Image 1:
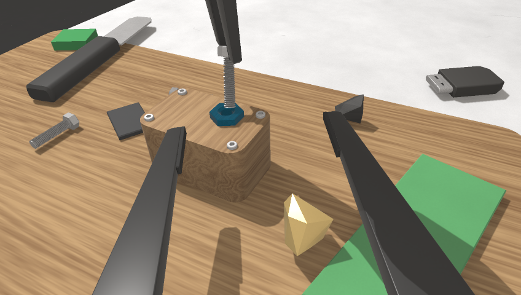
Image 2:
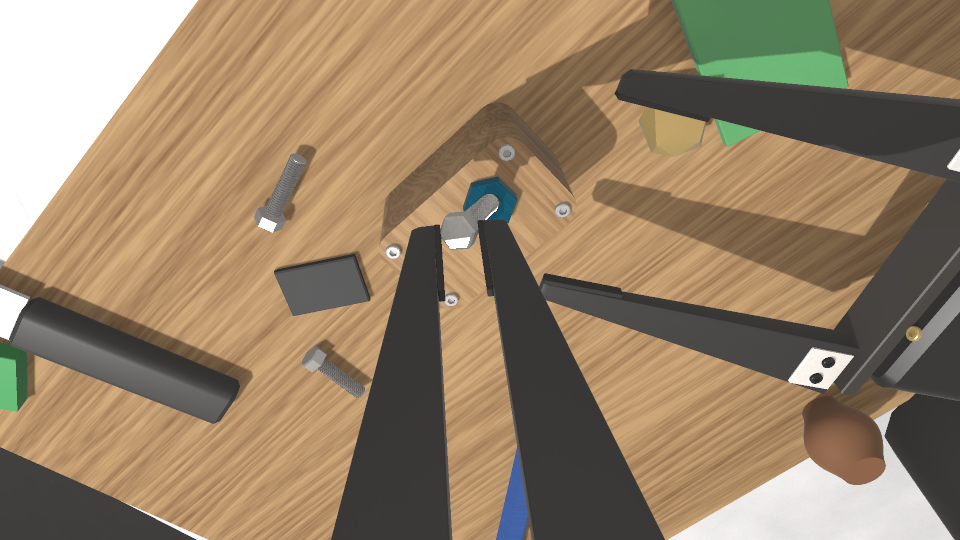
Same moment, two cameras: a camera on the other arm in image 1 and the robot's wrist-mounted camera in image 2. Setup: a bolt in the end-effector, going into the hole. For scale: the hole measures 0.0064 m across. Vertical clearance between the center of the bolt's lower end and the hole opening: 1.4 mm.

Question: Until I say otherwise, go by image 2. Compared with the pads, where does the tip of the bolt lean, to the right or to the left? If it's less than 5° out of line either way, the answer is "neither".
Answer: Right

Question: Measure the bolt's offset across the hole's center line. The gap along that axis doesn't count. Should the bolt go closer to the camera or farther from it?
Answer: Farther

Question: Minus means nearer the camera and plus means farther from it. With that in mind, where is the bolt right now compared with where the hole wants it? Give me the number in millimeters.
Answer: -2 mm

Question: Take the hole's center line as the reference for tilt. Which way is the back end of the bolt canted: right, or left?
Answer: It's canted left.

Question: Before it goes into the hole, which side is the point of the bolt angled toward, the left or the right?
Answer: It's angled toward the right.

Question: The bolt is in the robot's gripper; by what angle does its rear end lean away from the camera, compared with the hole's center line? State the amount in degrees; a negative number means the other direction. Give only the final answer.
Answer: -14

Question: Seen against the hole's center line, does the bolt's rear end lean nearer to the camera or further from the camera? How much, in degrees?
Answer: 14° nearer

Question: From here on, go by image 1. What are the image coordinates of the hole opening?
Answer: (226, 110)

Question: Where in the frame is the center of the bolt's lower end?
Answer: (229, 107)

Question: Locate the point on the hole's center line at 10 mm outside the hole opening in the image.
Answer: (224, 93)

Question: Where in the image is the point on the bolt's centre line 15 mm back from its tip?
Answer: (229, 76)

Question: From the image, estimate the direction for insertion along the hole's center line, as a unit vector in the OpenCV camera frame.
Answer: [0.02, 0.77, 0.64]

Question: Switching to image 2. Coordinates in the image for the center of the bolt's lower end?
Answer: (490, 202)

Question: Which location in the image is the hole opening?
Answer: (490, 206)

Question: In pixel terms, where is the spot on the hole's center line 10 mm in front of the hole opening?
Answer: (493, 221)

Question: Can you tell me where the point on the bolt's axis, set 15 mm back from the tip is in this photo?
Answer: (474, 217)

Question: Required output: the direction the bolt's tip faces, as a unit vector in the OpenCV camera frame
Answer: [0.33, -0.37, 0.87]

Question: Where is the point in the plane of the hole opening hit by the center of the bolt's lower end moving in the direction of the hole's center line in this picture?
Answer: (489, 200)

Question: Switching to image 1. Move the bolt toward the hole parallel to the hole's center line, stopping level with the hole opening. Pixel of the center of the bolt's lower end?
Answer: (230, 109)
